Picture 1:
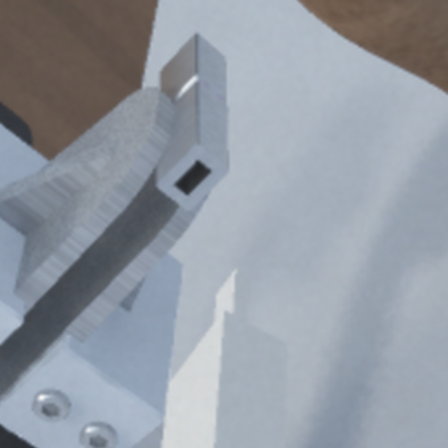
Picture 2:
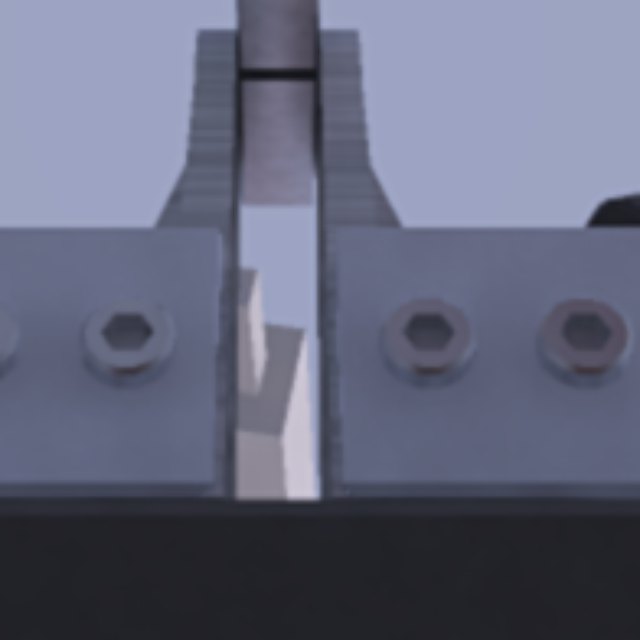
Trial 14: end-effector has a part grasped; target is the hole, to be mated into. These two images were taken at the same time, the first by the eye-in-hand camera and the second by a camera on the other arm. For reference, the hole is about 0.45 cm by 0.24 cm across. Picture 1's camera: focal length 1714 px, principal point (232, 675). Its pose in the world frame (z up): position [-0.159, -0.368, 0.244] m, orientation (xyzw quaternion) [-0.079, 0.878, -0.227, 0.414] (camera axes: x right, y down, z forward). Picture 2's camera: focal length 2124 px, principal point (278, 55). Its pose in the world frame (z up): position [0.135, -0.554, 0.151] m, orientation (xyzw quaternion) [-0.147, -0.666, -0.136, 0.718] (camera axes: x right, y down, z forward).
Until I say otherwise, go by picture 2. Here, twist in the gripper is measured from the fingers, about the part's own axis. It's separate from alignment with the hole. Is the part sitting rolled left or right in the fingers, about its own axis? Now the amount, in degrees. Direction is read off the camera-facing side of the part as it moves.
31° right

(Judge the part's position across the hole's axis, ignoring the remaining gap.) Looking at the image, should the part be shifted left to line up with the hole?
No

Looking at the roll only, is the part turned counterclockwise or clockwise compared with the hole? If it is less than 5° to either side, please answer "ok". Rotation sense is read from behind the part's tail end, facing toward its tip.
counterclockwise

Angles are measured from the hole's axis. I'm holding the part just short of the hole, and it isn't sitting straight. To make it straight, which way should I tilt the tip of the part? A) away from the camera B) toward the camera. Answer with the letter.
B

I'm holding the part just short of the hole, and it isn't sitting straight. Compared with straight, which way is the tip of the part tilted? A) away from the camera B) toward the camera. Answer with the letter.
A

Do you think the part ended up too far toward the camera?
No

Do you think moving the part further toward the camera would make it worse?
No

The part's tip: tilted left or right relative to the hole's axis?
left

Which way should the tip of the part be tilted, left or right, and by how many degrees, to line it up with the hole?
Right, 2 degrees
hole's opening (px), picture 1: (192, 178)
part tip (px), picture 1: (233, 285)
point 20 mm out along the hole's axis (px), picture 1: (192, 272)
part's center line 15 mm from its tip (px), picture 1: (227, 368)
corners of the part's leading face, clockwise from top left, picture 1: (235, 268), (249, 276), (230, 301), (216, 294)
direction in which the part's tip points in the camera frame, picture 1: [0.04, -0.73, 0.69]
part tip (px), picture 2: (243, 286)
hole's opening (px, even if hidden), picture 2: (278, 163)
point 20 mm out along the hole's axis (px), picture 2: (278, 301)
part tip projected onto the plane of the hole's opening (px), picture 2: (238, 125)
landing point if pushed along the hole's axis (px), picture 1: (229, 173)

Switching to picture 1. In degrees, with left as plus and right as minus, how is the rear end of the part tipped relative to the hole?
+3°

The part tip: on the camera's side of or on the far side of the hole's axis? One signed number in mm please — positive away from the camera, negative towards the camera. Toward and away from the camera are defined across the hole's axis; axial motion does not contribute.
-1
